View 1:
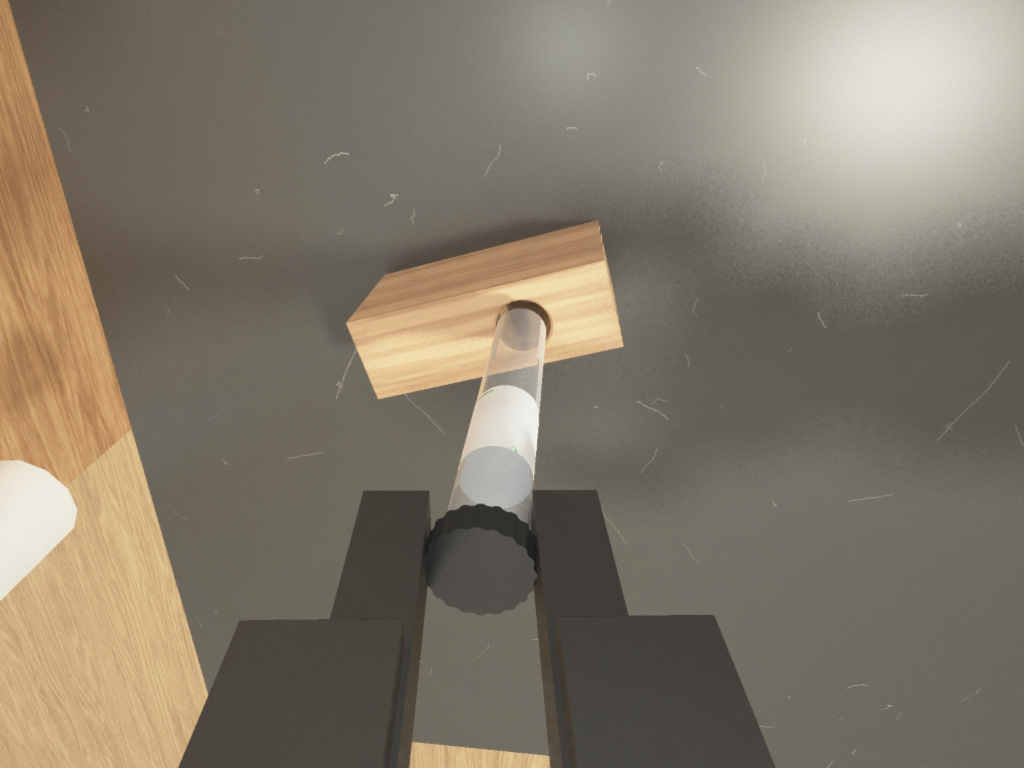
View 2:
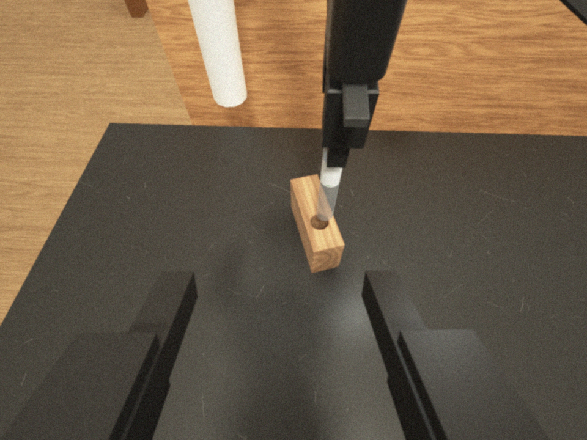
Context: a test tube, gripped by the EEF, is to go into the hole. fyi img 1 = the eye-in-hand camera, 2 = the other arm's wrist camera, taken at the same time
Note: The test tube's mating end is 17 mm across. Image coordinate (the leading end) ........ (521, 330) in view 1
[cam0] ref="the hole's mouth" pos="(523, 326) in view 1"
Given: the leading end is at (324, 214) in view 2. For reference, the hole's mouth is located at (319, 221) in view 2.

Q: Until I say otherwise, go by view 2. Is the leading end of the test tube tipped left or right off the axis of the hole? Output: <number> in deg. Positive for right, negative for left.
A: -1
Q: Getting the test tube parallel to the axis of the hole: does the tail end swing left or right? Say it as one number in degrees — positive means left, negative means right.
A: 1
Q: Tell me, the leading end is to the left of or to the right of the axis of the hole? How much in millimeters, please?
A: Right, 4.5 mm
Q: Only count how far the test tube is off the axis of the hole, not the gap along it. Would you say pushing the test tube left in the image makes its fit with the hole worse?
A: No
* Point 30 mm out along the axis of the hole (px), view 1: (517, 362)
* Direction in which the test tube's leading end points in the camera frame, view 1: [0.09, -0.46, 0.89]
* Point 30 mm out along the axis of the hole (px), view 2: (321, 205)
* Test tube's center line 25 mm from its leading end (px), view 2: (326, 200)
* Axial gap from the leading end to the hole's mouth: 14.1 mm
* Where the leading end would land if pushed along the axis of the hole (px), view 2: (323, 221)
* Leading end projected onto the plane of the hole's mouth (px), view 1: (523, 315)
